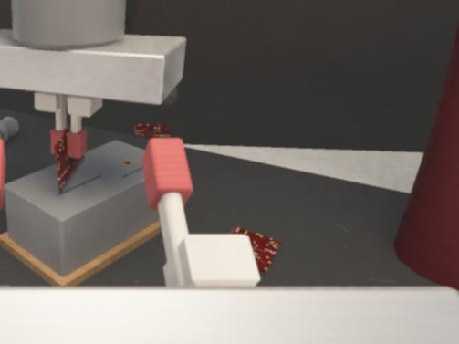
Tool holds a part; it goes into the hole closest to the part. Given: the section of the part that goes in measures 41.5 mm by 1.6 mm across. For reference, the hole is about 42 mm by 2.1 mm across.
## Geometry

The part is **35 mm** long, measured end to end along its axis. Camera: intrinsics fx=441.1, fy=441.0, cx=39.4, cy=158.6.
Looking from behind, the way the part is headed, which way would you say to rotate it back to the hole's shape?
Clockwise.
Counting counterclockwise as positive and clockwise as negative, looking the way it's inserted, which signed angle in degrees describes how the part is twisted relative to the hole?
23.9°
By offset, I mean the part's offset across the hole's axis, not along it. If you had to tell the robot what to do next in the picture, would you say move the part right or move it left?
I'd say move it right.
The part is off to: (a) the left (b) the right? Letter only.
a
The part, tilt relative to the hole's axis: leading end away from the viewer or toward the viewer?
Away
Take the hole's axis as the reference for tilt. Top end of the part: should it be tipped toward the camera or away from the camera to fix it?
away
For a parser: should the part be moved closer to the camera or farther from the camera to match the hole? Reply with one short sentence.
It should be moved farther from the camera.
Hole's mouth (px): (80, 184)
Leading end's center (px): (72, 175)
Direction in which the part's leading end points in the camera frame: [0.13, 0.84, 0.52]
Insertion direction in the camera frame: [0.04, 0.91, 0.42]
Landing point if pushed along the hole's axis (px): (72, 186)
